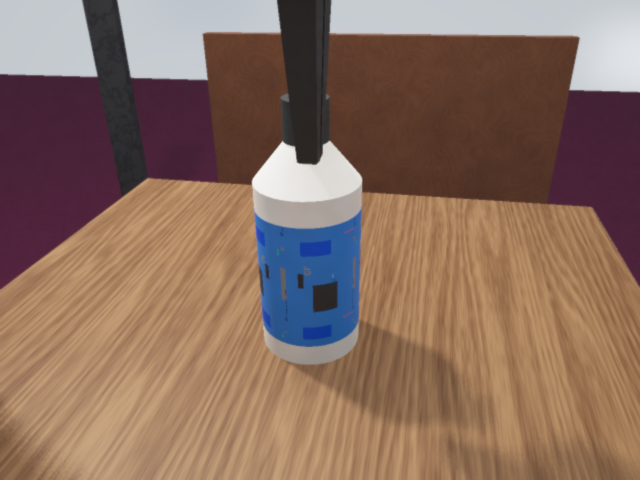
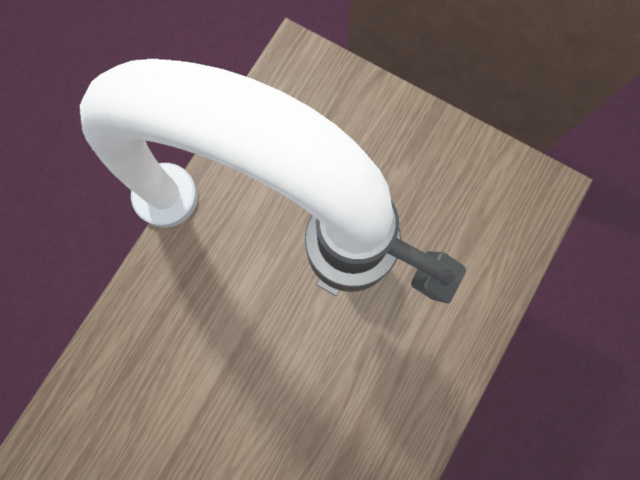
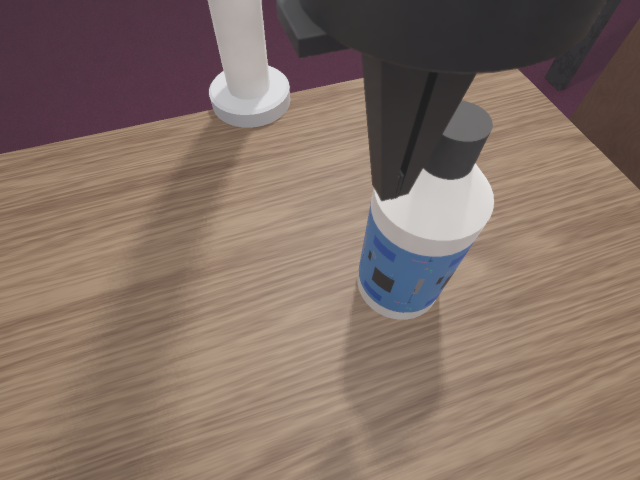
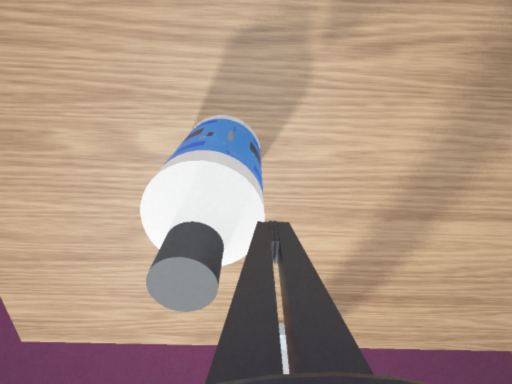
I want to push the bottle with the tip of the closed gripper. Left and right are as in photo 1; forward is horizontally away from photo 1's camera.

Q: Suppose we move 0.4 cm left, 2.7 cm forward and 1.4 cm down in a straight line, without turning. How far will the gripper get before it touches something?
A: About 1.3 cm
